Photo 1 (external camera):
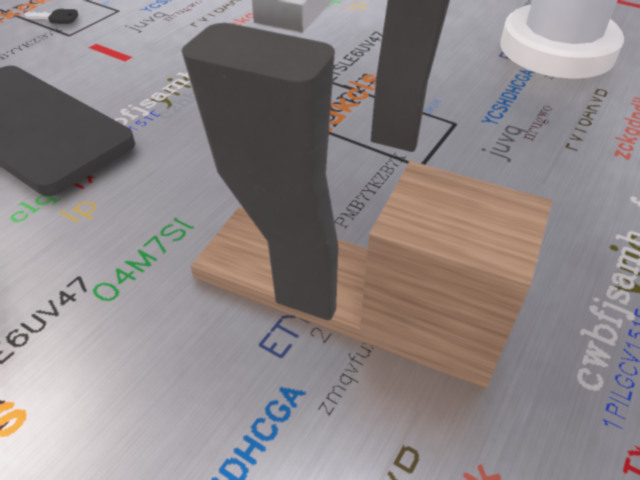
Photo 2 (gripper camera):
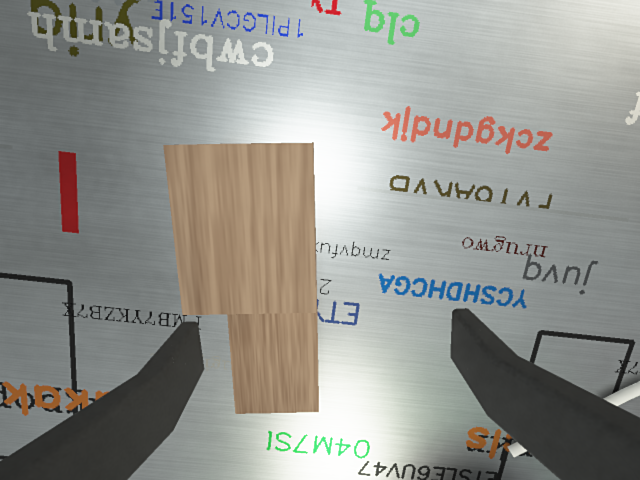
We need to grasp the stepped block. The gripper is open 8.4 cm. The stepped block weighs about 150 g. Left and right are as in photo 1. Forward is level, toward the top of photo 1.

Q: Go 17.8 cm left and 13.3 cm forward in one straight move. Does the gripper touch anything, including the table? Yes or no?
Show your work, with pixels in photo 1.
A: Path of the gripper's tip: (355, 212) to (3, 35)
Height above the table: 8.3 cm to 8.3 cm
Nothing is in the way.
Answer: No
